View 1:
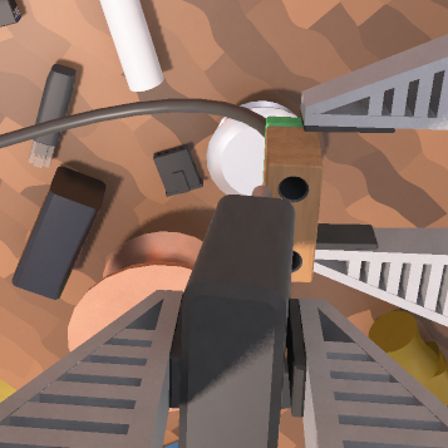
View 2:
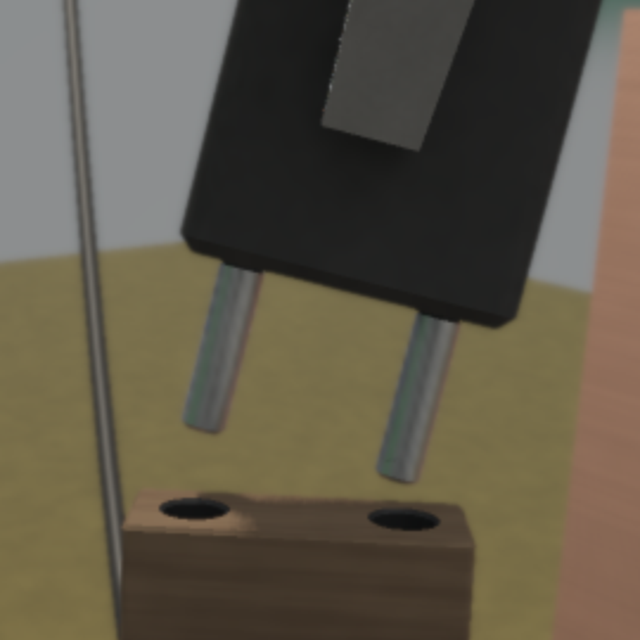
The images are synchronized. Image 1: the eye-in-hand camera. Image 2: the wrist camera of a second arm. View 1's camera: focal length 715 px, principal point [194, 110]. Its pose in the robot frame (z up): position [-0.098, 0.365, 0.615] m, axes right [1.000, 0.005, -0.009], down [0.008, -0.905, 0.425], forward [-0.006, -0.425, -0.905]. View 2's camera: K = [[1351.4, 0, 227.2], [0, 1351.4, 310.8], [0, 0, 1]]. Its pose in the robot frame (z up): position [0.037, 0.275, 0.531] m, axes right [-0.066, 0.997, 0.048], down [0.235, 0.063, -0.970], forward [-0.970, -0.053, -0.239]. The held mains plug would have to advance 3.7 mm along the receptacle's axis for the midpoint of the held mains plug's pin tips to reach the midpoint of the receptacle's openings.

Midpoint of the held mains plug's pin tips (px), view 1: [260, 235]
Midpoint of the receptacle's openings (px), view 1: [290, 226]
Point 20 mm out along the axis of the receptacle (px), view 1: [294, 287]
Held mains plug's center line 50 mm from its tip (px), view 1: [231, 374]
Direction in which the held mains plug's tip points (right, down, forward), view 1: [0.17, -0.24, 0.96]
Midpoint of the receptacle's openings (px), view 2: [298, 513]
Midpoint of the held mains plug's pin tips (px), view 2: [298, 454]
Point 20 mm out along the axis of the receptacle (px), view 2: [307, 296]
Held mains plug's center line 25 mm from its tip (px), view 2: [364, 198]
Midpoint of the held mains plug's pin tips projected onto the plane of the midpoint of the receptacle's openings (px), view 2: [297, 492]
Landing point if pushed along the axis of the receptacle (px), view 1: [260, 225]
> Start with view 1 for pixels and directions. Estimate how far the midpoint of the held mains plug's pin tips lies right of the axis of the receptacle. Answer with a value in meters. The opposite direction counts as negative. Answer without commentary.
-0.0066
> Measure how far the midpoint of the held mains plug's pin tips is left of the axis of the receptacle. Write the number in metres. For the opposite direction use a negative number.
0.0066
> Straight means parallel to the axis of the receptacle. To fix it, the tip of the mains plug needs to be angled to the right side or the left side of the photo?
It needs to be angled to the left side.
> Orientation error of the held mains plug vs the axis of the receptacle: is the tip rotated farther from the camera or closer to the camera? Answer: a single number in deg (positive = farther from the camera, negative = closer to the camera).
12
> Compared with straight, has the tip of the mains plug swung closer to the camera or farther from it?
farther
